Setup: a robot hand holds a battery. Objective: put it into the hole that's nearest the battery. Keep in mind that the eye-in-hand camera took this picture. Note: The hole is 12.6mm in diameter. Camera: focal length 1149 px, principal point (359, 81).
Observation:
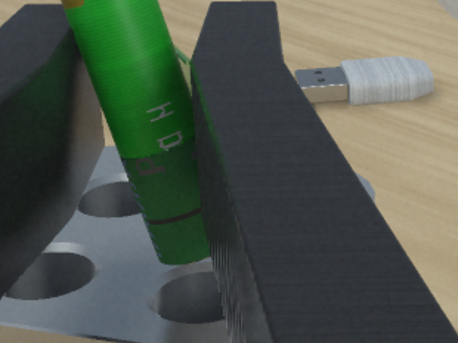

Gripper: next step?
Swing the battery's rear end 15° right and 8° closer to the camera, pivoting on its tip. Then push it straight in.

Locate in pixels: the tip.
(199, 246)

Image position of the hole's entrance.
(203, 291)

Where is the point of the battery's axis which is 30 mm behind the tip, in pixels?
(117, 20)

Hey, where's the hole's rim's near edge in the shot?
(205, 318)

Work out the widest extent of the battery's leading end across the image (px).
82 px

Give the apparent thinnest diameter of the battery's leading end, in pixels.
29 px

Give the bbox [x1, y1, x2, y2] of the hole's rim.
[152, 265, 253, 319]

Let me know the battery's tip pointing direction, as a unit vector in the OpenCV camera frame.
[0.29, 0.92, 0.26]

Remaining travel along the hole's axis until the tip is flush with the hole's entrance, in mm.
6.5 mm

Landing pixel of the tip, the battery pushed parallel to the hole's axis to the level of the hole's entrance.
(203, 291)
